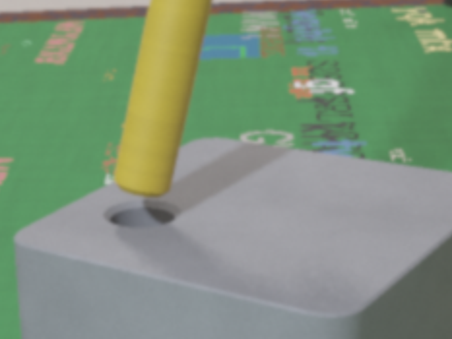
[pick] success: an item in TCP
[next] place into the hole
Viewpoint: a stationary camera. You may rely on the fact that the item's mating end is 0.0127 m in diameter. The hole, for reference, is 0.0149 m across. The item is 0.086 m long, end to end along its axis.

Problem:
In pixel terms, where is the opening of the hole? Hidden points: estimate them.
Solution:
[142, 213]
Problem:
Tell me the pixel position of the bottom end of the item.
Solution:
[140, 191]
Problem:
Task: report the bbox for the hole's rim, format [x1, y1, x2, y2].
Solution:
[109, 202, 174, 225]
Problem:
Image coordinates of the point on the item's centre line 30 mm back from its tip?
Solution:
[169, 54]
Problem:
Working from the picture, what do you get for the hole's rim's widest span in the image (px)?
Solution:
66 px
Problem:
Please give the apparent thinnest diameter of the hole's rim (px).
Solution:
23 px
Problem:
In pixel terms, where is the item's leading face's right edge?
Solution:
[162, 195]
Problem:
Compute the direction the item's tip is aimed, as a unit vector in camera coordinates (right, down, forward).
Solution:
[-0.15, 0.91, 0.38]
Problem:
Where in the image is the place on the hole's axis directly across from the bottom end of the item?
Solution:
[141, 183]
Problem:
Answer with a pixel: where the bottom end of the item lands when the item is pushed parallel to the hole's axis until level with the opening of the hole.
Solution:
[141, 221]
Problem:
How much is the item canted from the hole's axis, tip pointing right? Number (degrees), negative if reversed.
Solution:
-13
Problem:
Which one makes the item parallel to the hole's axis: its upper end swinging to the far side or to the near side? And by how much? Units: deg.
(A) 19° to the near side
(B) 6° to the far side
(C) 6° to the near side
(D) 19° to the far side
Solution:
C
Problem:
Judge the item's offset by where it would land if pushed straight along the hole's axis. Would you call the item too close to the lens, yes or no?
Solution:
Yes
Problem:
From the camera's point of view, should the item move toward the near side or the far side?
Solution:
Toward the far side.
